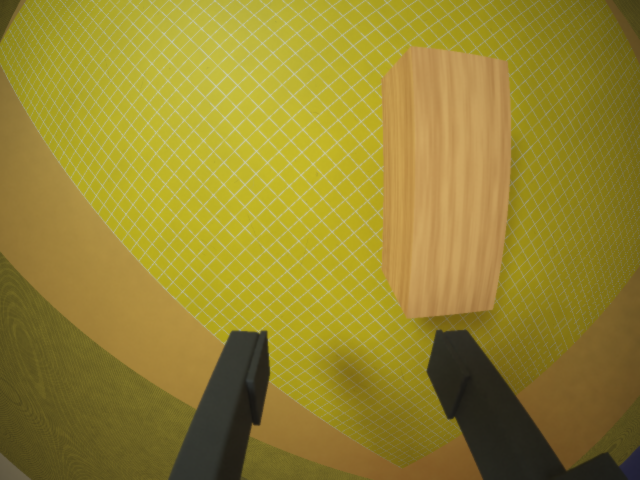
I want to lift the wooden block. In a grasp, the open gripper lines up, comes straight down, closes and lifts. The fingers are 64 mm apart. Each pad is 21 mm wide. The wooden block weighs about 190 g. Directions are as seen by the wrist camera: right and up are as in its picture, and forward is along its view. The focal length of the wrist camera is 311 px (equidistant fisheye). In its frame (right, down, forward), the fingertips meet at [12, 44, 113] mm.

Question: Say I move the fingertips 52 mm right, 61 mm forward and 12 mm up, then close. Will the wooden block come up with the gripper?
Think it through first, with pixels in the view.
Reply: Open fingertips: [377, 294] and [475, 292]
Their height above the table: 21 mm
Way in: clear.
The fingers overlap it by 40 mm from their tips.
They meet a corner or a slope.
That's too steep for friction to hold.
Answer: No.
